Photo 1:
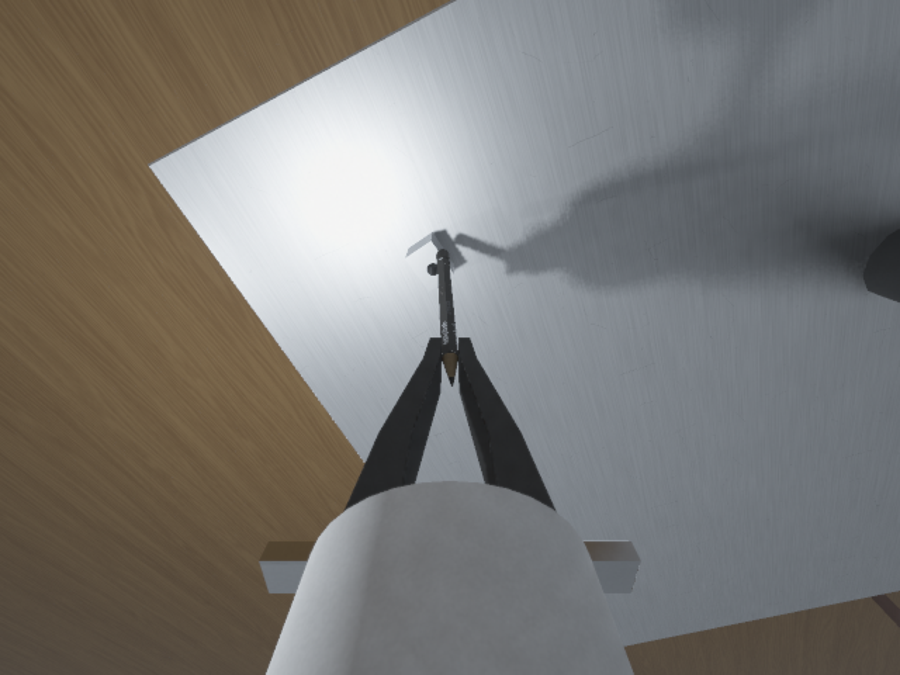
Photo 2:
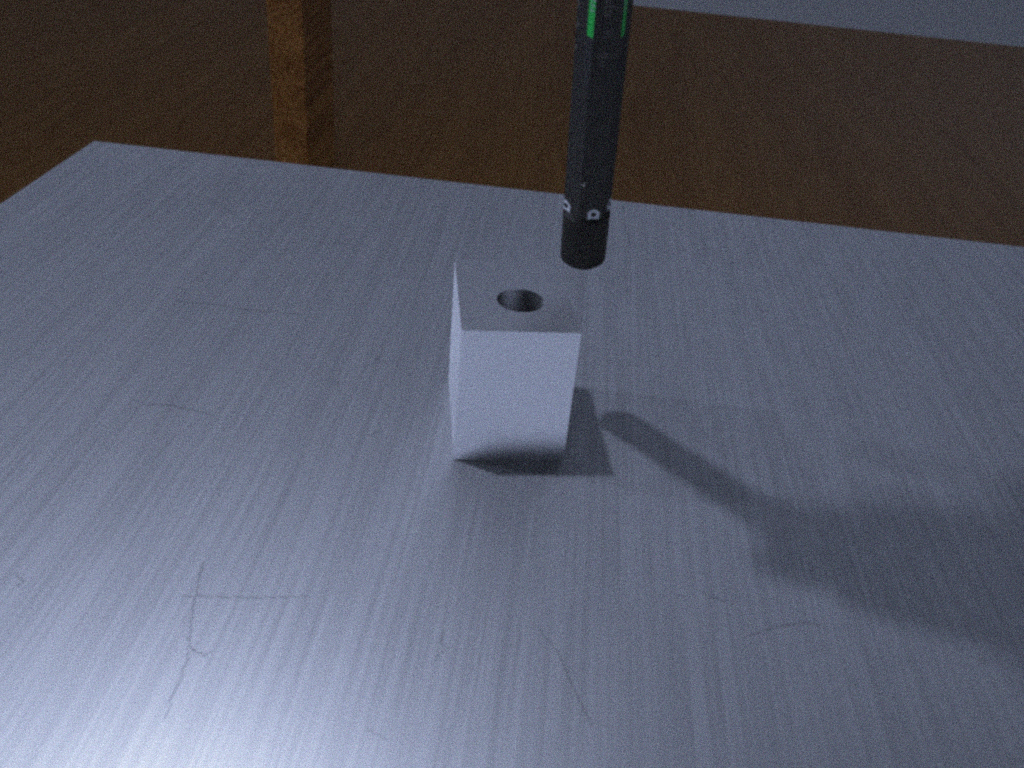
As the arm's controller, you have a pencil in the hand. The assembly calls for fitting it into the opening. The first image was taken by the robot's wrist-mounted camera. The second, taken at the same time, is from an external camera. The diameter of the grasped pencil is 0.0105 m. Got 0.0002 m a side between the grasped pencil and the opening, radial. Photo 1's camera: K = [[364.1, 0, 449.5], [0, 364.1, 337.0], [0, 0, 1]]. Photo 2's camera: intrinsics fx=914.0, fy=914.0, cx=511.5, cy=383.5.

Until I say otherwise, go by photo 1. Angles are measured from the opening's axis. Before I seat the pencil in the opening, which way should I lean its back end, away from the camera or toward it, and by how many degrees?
Toward the camera, by 12 degrees.
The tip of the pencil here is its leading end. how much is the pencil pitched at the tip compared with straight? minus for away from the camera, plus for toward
+12°
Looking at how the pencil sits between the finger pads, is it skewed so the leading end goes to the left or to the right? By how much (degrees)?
Left, 3 degrees
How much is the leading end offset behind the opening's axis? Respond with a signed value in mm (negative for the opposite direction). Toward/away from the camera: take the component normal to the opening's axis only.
-15
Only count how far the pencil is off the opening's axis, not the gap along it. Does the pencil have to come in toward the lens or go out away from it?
out
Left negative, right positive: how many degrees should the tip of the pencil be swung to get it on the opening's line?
3°
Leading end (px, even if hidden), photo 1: [442, 254]
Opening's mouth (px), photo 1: [433, 269]
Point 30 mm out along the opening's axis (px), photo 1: [432, 281]
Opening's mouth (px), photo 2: [520, 300]
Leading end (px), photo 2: [582, 258]
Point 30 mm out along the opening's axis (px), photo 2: [533, 174]
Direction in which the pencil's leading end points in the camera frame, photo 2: [-0.02, 0.71, 0.70]
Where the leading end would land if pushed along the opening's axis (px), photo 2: [578, 287]
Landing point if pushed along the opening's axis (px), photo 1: [442, 252]
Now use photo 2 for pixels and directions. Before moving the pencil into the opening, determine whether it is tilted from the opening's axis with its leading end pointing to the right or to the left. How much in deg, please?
Right, 3 degrees
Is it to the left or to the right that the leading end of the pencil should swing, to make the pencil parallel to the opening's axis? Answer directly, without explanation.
Left
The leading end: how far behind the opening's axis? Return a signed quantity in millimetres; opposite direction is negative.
+10
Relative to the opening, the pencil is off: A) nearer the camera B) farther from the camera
B
